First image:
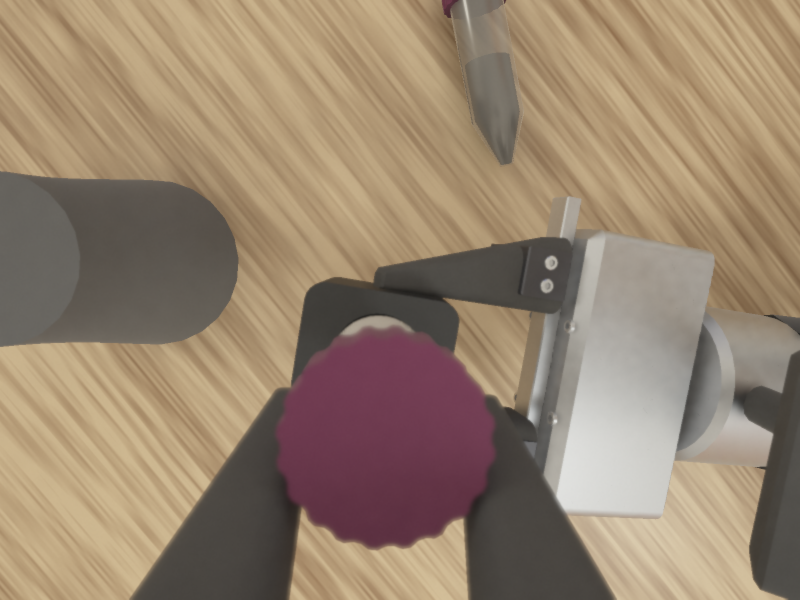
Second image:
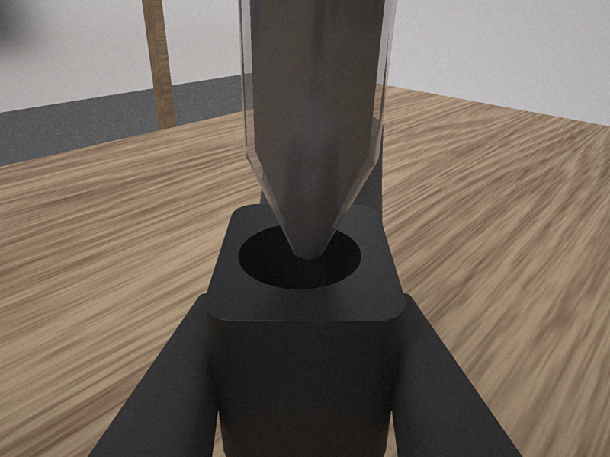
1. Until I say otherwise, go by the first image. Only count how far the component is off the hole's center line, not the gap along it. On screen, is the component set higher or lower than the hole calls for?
higher
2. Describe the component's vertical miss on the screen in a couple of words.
Too far up
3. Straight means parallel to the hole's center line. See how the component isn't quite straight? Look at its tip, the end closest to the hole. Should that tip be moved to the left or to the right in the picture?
Right
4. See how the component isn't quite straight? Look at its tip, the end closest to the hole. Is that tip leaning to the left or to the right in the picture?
Left
